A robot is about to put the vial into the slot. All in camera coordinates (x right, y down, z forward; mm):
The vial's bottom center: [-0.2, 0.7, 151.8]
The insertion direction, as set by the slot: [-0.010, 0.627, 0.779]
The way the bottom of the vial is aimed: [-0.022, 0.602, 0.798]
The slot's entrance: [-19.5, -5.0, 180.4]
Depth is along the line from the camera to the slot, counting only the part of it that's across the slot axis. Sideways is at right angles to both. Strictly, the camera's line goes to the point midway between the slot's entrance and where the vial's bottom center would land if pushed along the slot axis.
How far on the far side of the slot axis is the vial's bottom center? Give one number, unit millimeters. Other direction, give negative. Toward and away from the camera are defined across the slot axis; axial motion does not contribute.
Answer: -24
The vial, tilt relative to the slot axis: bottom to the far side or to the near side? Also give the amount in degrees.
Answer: far side, 2°
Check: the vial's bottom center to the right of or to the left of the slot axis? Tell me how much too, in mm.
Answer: right, 17 mm
